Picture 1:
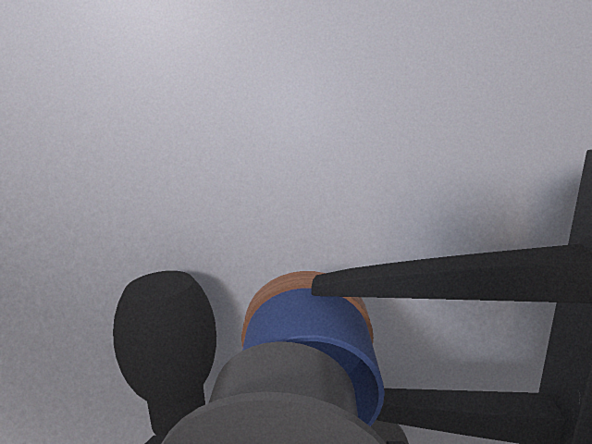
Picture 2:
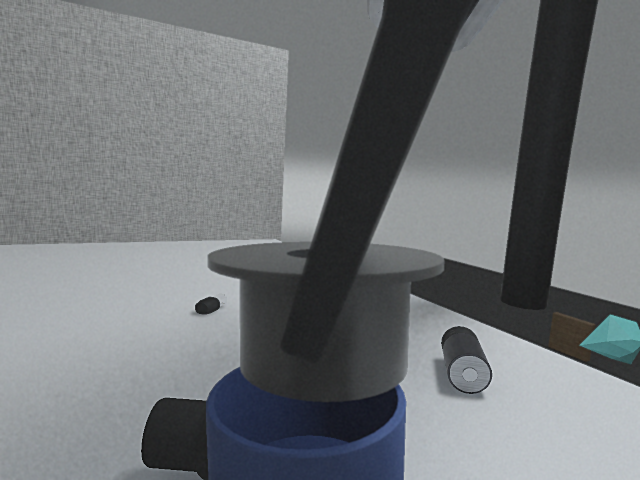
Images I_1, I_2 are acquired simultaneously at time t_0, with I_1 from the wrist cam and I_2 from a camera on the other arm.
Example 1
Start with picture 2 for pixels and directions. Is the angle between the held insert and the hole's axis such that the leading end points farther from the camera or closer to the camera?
closer
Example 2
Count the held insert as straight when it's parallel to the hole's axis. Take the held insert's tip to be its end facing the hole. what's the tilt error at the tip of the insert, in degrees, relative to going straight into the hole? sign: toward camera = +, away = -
+2°
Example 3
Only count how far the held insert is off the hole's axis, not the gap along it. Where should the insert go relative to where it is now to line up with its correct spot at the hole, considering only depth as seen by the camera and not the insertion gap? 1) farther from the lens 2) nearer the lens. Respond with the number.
2
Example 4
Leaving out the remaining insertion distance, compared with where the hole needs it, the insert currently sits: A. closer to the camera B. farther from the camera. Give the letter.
B
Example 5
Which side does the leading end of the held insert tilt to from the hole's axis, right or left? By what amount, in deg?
left, 1°
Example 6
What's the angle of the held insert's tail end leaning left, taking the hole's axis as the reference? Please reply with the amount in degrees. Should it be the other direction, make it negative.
-1
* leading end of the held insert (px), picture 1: [284, 400]
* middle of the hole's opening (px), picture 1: [309, 398]
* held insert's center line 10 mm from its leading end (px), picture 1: [281, 432]
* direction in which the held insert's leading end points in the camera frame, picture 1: [0.04, -0.34, 0.94]
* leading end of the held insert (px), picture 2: [323, 360]
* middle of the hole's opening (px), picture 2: [306, 391]
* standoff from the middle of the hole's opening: 4 mm
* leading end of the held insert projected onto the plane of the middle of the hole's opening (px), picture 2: [323, 376]
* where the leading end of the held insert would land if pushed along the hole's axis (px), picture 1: [284, 389]
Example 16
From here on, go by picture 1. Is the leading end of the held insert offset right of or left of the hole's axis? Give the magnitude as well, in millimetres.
left, 7 mm
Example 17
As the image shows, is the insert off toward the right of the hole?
No
